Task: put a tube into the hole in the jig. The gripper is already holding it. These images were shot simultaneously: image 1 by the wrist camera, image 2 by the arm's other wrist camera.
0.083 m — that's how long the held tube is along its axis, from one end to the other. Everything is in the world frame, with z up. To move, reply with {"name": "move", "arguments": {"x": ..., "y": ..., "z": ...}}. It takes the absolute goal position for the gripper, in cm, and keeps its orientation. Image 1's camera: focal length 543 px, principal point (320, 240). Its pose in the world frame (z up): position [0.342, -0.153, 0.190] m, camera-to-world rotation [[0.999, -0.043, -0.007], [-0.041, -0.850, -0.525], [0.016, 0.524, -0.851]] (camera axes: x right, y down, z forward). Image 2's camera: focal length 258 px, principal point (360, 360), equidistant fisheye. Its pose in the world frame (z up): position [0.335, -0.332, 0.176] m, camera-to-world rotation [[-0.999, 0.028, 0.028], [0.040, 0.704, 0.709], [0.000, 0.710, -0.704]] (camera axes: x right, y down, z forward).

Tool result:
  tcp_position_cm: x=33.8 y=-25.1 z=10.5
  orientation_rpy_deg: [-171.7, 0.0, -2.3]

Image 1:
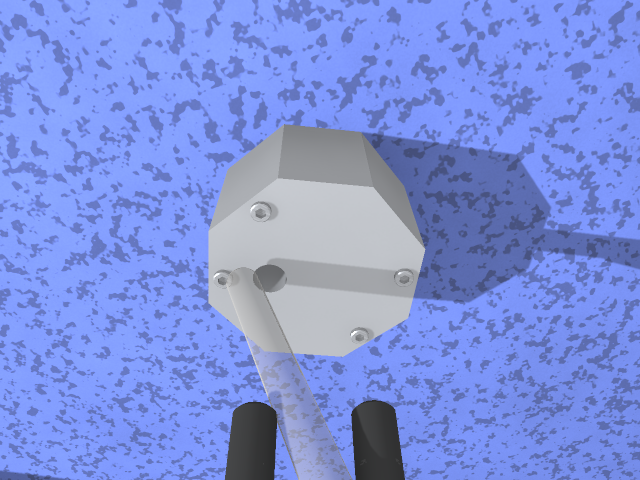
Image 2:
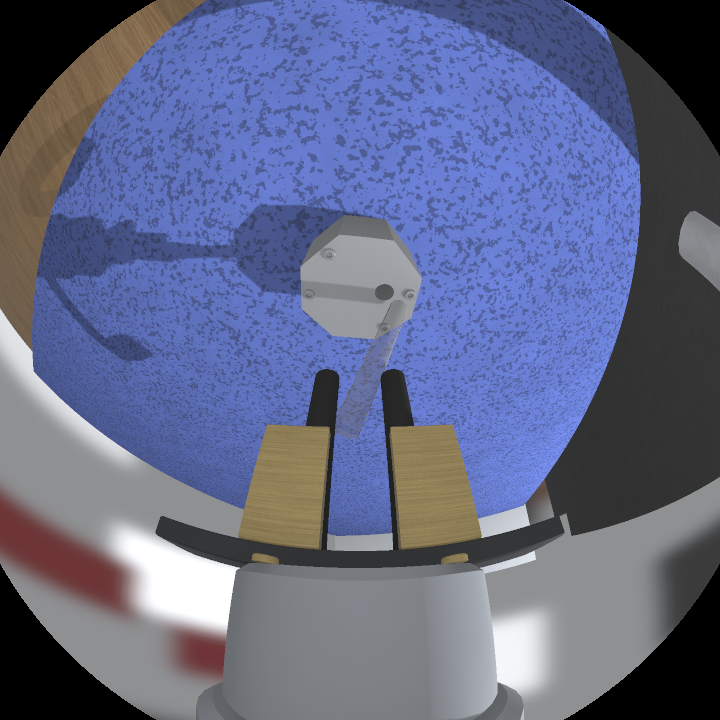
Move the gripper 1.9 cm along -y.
{"name": "move", "arguments": {"x": 33.8, "y": -27.0, "z": 10.5}}
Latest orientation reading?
[-171.7, 0.0, -2.3]
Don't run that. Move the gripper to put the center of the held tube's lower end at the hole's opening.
{"name": "move", "arguments": {"x": 34.6, "y": -25.6, "z": 9.8}}
